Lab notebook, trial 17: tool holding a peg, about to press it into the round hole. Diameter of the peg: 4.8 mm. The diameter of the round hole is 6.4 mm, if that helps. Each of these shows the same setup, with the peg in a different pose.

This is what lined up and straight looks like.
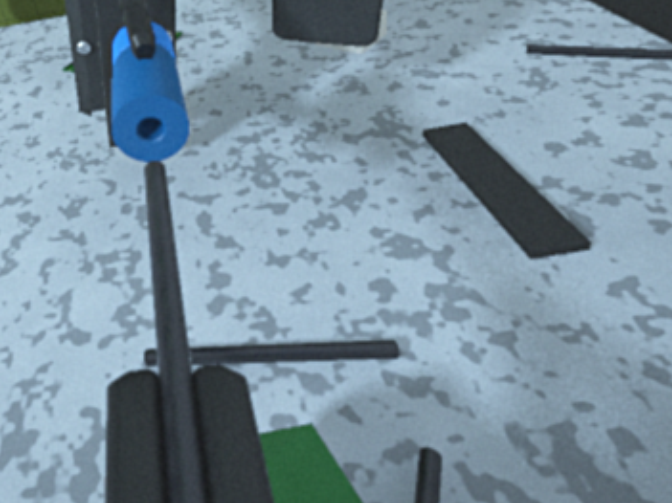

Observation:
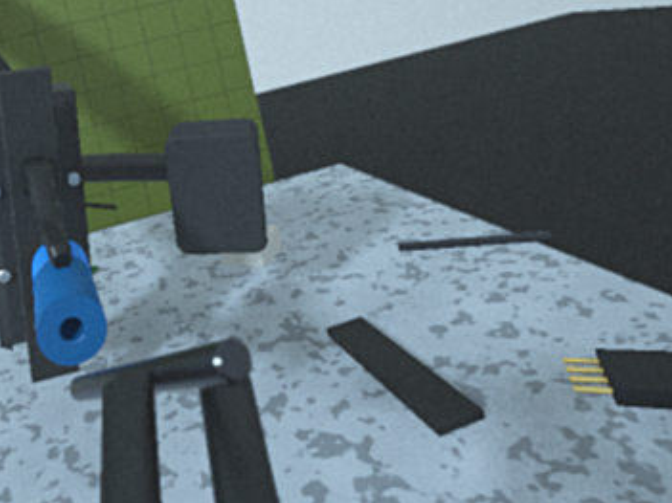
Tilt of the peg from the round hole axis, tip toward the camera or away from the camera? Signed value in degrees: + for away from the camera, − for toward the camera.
+28
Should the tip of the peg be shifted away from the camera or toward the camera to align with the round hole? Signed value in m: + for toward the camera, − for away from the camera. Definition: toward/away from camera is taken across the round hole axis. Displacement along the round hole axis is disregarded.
-0.002
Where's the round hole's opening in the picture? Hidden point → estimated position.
[72, 330]

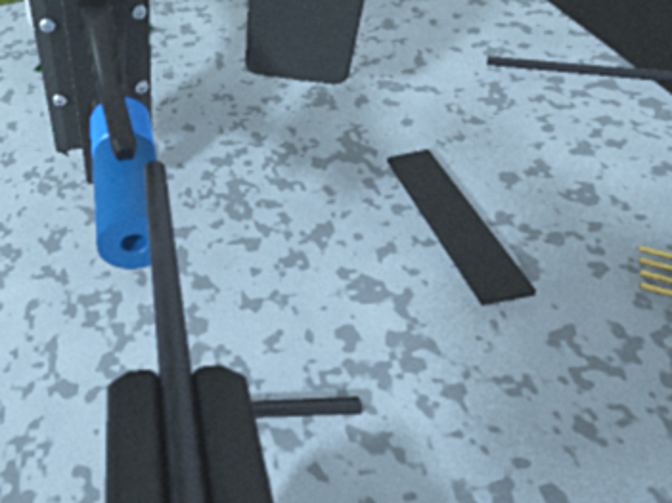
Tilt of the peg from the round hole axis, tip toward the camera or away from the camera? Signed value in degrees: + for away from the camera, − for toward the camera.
+8
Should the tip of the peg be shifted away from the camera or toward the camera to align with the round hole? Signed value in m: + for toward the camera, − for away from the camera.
-0.027
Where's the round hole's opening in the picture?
[134, 244]

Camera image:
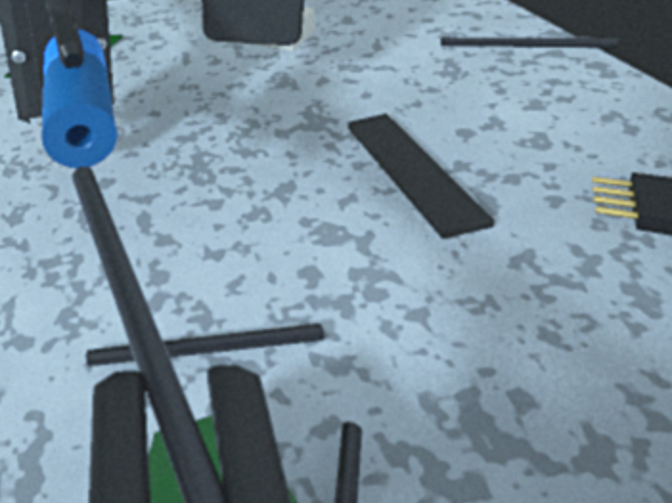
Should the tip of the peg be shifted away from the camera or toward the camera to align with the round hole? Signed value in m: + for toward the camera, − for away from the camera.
-0.004
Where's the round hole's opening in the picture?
[79, 137]

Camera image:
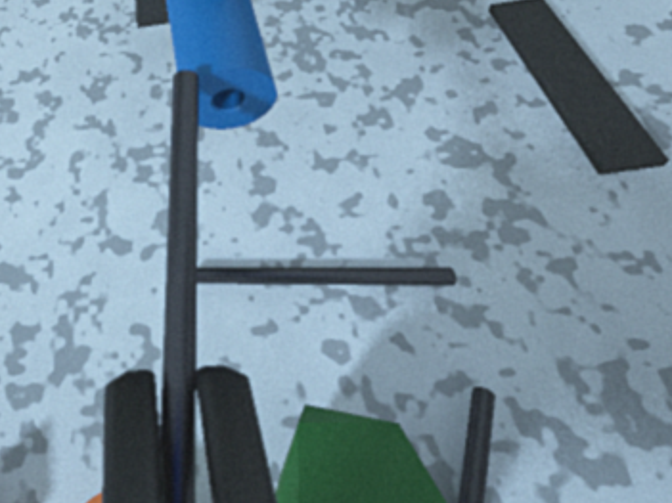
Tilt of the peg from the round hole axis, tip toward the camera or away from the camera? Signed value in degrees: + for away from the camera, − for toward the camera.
-8
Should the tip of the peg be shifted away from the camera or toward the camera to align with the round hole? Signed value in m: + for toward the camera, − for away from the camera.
-0.010
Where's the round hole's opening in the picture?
[229, 100]

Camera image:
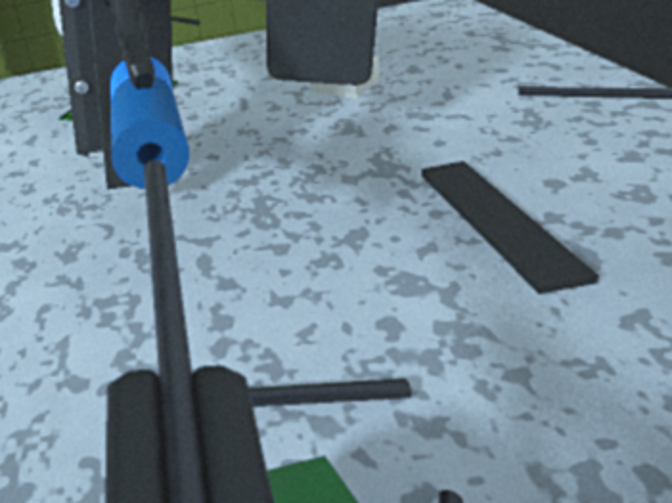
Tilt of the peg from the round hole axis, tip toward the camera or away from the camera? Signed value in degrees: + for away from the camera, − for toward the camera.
-6
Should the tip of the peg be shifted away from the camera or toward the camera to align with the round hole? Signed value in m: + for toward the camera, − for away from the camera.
-0.004
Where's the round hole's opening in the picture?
[150, 155]

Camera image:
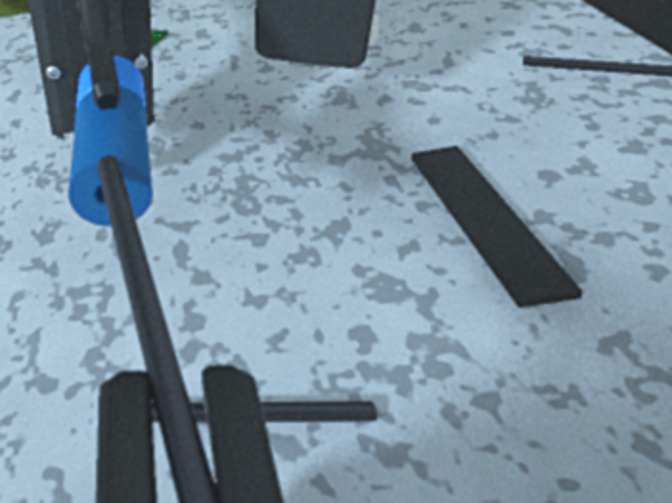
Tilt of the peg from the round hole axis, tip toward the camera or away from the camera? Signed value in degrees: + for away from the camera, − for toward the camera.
+1
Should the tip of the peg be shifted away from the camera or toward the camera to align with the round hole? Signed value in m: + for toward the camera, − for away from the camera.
-0.009
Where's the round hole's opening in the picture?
[110, 194]

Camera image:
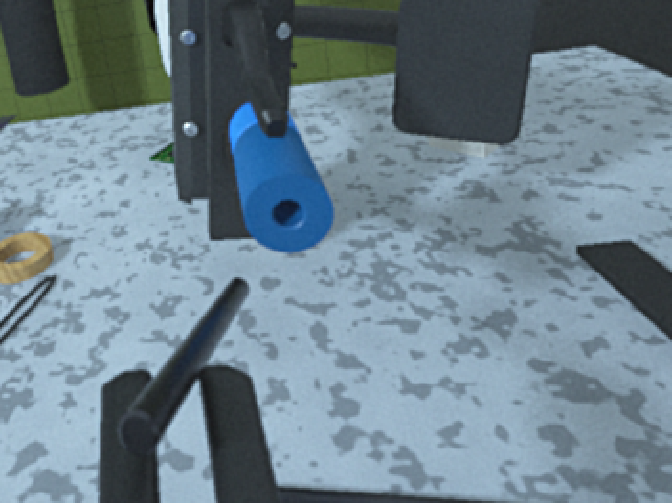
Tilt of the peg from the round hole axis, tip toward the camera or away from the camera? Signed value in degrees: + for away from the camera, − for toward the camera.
+24
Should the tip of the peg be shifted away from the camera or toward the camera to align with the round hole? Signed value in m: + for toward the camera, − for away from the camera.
+0.014
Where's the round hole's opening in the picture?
[288, 214]
